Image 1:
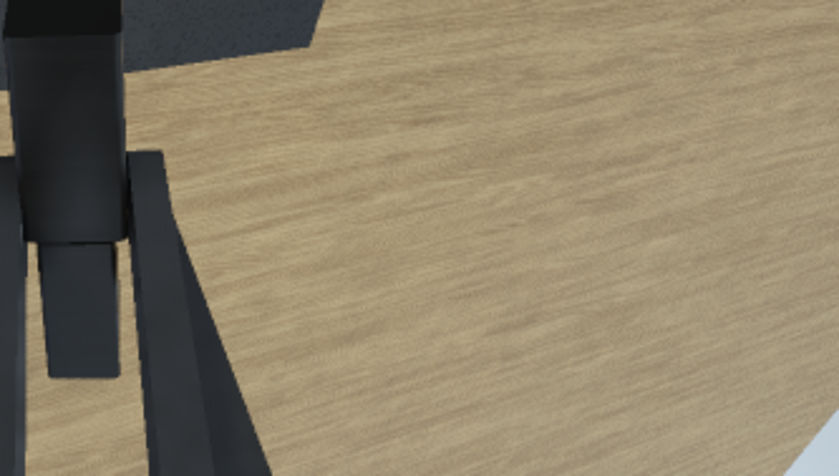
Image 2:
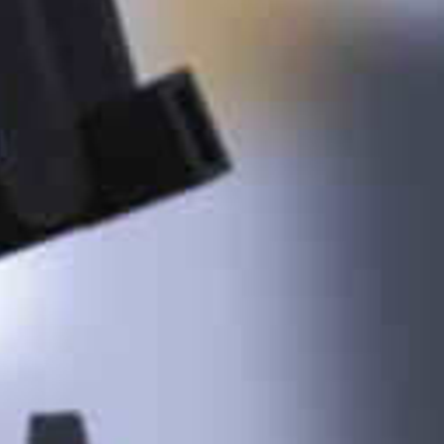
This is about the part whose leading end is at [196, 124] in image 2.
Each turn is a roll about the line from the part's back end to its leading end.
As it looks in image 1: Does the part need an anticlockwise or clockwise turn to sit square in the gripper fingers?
anticlockwise
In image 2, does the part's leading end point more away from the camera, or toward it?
toward
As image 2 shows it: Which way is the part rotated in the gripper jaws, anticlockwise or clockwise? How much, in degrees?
anticlockwise, 3 degrees
